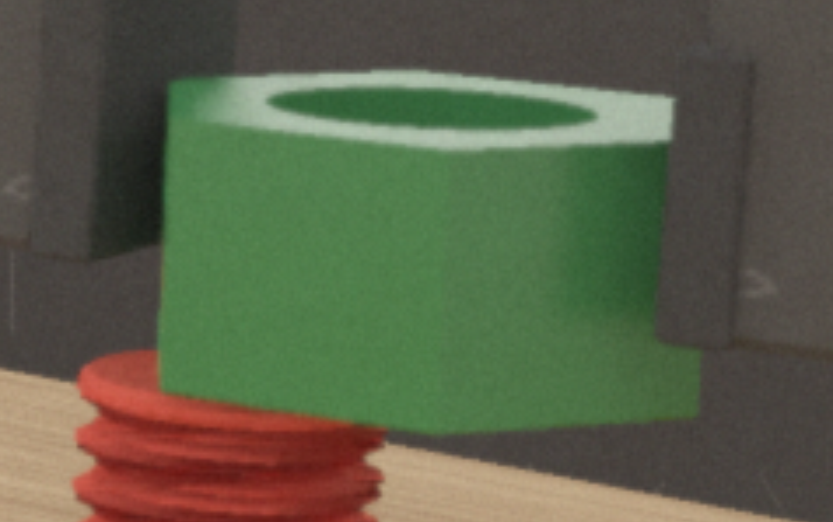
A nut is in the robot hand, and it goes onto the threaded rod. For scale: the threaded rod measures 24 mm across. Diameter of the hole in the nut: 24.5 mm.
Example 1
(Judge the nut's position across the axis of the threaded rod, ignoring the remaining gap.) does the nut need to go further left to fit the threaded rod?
yes
